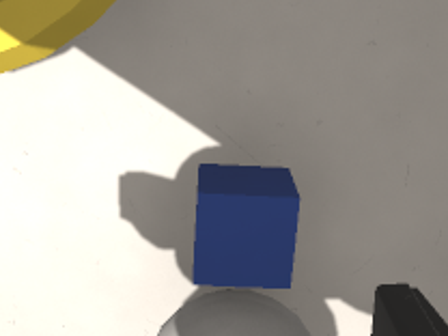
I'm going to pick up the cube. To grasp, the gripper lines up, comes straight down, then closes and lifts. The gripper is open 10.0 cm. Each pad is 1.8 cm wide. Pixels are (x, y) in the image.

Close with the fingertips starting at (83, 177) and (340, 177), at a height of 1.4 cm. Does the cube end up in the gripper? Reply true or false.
true
